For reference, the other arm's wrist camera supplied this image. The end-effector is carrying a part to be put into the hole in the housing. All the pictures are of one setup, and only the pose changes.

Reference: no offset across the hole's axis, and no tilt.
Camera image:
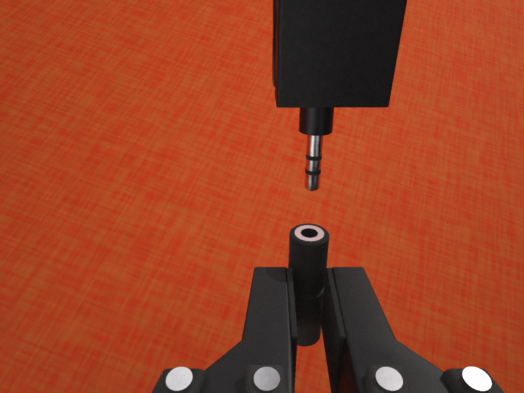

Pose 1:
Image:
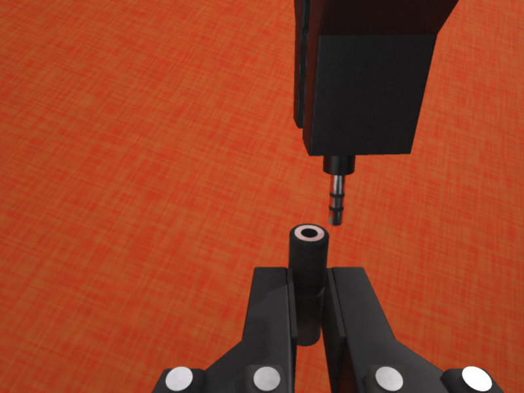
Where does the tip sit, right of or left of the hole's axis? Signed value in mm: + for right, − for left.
+6
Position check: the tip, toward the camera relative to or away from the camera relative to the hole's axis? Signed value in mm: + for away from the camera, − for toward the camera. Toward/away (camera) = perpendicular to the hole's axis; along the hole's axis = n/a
+1
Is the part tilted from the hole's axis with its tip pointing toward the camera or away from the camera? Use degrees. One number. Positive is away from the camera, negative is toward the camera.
-3
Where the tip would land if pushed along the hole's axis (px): [334, 233]

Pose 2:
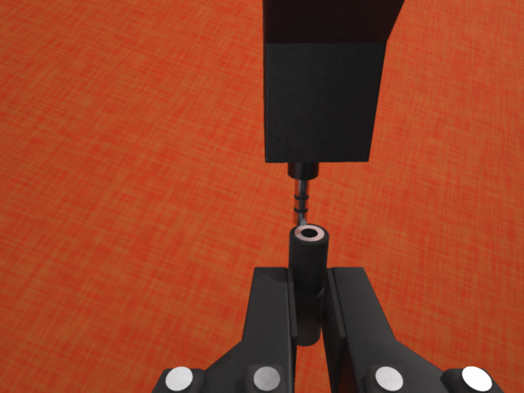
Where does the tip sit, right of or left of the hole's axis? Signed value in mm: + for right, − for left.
-2
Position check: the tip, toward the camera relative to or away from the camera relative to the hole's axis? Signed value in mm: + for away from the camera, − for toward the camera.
+2
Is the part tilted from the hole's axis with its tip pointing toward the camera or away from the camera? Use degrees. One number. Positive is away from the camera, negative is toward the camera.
+2
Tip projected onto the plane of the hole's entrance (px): [299, 228]

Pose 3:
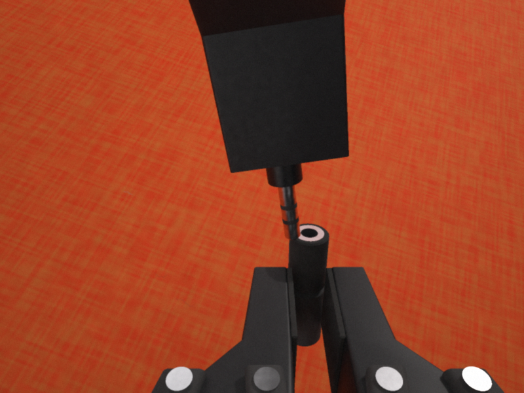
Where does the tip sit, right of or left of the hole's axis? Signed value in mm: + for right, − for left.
-4
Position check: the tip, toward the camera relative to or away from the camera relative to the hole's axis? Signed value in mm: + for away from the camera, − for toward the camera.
-9
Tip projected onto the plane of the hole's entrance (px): [292, 254]

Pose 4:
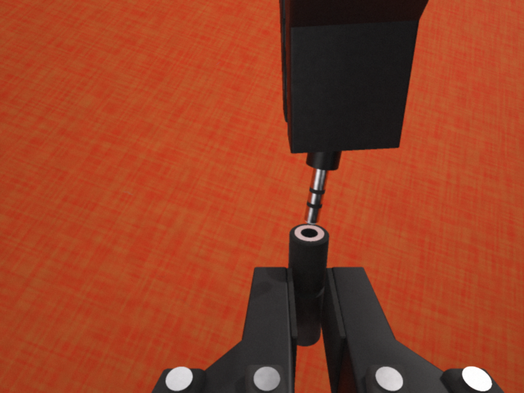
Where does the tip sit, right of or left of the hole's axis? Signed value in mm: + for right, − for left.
0
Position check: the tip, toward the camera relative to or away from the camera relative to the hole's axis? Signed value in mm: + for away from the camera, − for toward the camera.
-3
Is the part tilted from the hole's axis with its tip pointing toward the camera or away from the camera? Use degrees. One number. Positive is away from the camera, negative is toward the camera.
-5
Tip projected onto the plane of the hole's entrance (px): [309, 240]

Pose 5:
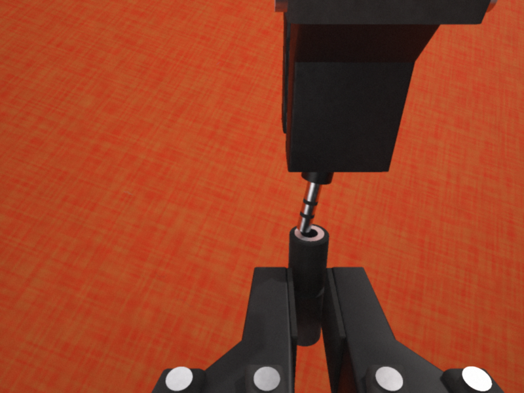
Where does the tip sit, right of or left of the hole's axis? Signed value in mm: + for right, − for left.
-2
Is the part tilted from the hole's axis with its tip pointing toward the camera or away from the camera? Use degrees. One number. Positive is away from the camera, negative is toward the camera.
-4
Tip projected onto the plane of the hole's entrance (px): [303, 233]
